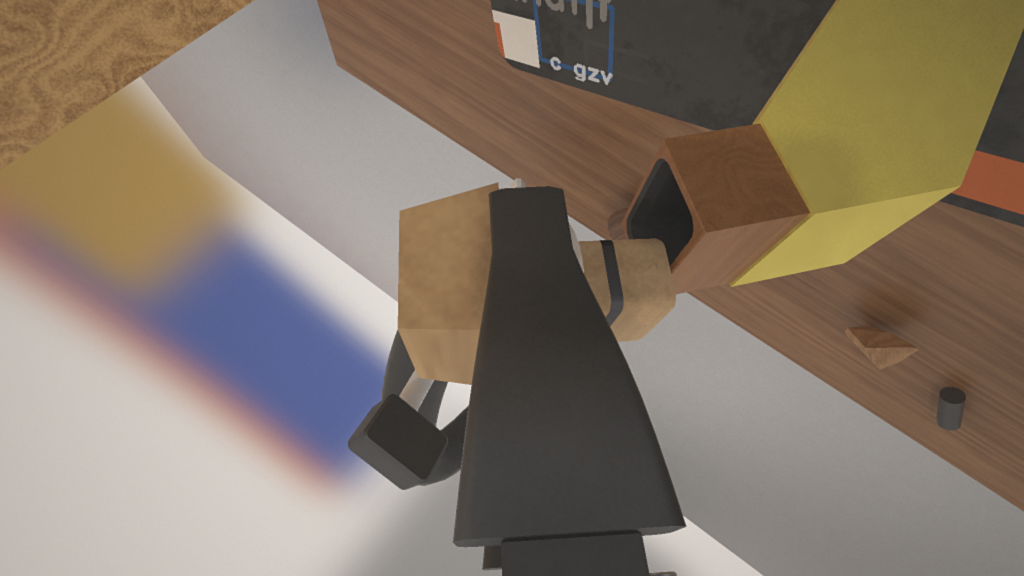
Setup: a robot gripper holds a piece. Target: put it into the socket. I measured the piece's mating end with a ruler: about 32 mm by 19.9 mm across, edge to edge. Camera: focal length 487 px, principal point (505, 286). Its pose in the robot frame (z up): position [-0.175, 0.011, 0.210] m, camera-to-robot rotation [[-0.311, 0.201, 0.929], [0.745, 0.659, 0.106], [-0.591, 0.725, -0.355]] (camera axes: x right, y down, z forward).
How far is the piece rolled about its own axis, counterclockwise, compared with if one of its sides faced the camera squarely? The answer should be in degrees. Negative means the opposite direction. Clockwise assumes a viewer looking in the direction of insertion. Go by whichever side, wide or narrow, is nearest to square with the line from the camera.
22
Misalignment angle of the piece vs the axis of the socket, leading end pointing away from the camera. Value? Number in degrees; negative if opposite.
-3
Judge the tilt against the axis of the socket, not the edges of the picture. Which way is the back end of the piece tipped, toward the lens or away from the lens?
Away from the lens
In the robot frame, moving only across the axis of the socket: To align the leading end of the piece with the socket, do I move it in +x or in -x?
-x
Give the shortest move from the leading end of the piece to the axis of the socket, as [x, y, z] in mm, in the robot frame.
[-9.2, -13.9, -8.7]
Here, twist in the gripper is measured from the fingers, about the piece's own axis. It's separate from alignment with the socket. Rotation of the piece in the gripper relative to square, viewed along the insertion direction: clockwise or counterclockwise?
Clockwise
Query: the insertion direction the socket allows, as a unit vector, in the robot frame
[-0.21, 0.61, -0.76]
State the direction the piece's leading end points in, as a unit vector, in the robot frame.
[-0.24, 0.72, -0.65]
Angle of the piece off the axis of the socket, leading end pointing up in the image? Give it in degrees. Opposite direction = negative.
-9
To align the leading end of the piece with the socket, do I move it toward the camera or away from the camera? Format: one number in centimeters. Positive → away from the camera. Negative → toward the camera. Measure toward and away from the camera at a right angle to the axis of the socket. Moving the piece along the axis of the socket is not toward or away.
-0.7
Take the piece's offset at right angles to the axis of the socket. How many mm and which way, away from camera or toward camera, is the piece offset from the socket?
7 mm away from the camera.
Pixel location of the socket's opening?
(655, 227)
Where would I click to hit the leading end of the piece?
(650, 292)
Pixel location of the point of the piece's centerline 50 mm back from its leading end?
(472, 300)
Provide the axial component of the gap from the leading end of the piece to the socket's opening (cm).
0.2 cm
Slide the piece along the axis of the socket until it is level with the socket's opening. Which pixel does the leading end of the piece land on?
(656, 291)
